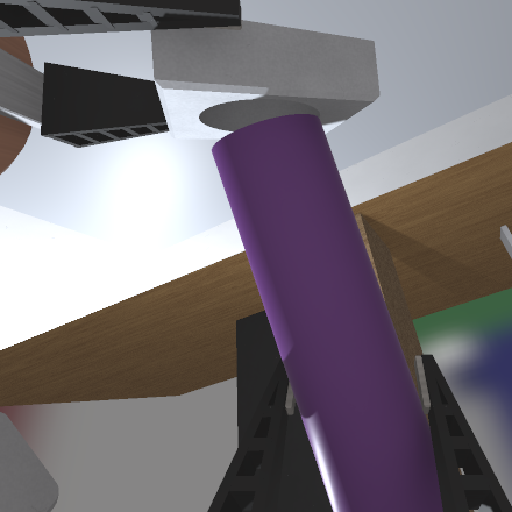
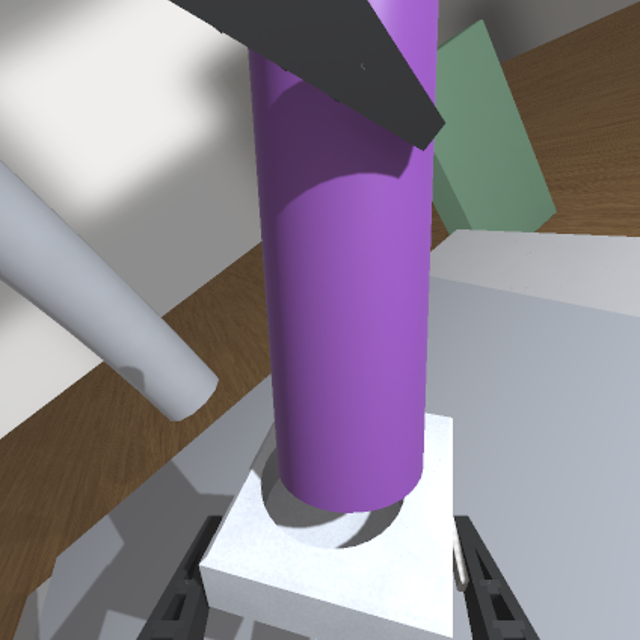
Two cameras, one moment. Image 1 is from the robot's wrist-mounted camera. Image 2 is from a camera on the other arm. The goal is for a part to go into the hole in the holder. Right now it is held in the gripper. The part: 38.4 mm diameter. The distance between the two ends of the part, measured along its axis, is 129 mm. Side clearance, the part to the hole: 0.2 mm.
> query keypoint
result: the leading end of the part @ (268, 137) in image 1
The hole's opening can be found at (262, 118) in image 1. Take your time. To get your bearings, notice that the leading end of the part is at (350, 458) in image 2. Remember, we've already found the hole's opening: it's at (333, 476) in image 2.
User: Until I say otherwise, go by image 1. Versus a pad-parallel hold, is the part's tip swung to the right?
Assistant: No
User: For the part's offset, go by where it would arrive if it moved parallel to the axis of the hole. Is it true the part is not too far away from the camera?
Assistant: No
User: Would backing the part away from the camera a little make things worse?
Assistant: Yes
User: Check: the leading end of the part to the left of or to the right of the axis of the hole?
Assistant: Right
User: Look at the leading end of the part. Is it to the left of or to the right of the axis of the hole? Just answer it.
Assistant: Right
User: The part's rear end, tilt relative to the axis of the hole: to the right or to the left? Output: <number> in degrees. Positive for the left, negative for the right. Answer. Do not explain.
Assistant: -14
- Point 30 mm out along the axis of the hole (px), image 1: (270, 207)
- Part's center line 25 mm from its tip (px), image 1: (291, 204)
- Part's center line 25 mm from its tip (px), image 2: (348, 372)
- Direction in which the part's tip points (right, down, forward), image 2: [0.02, 0.97, 0.26]
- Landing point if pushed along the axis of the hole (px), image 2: (349, 472)
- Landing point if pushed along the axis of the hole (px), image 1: (267, 122)
